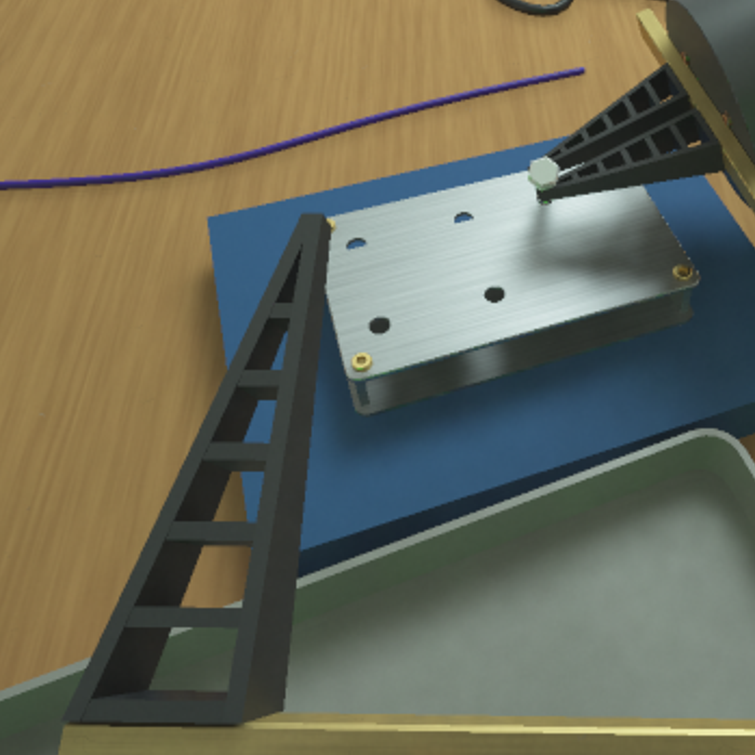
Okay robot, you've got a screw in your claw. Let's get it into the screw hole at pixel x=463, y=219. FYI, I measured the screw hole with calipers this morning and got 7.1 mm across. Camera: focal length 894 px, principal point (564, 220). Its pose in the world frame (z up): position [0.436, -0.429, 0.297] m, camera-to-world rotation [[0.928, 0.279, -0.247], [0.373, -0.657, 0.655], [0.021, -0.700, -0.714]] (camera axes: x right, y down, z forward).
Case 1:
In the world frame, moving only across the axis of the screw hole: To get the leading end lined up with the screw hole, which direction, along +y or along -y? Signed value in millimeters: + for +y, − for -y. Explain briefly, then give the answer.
Move right ≈ -29.0 mm, along [0.90, 0.44, 0.00]
Move farther from the camera ≈ -6.4 mm, along [-0.44, 0.90, 0.00]
y: -29.0 × 0.44 + -6.4 × 0.9 = -18.5 mm
Answer: -18.5

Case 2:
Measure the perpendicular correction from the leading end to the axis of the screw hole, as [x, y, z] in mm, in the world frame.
[-23.2, -18.5, 0.0]

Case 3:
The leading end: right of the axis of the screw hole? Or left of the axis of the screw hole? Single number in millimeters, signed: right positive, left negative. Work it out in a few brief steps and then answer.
Leading end at (544, 198), screw hole at (463, 219)
Gap along the axis ≈ 2.6 mm
Pushed straight in, it lands at (544, 203)
Its miss has a component of 81.5 px right
Scale that way ≈ 2.81 px/mm
Offset = 81.5 / 2.81 = 29.0 mm
Answer: 29.0

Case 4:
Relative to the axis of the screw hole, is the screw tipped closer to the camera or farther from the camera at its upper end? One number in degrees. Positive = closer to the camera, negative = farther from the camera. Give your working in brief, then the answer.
If it were straight, the screw would be seen about 46° from end-on
It's seen about 16° from end-on
Its upper end leans 46 - 16 = 30° closer to the camera, so its leading end points farther from the camera
Answer: 30

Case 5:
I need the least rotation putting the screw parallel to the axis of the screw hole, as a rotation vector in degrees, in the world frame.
[-28, -11, 0]

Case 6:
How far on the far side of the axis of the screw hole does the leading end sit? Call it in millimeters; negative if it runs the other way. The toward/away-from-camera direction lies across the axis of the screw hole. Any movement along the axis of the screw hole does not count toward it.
6.4
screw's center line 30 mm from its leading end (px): (543, 172)
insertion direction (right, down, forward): [-0.02, 0.70, 0.71]
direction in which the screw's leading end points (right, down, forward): [-0.01, 0.25, 0.97]
